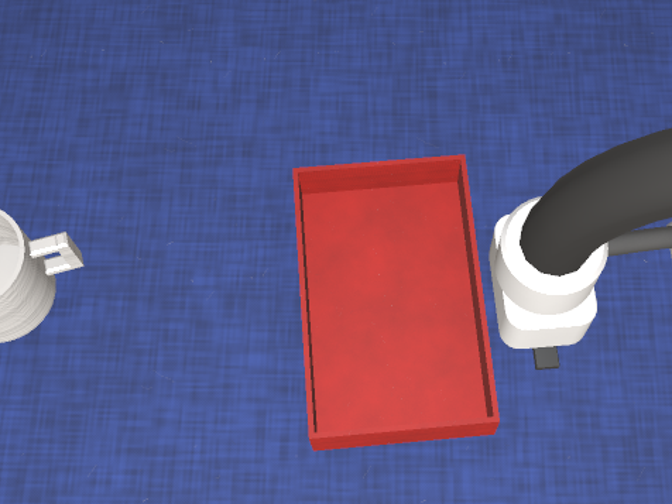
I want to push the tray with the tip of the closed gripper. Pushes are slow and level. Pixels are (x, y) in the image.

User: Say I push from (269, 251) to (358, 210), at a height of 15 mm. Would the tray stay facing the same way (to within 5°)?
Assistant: No
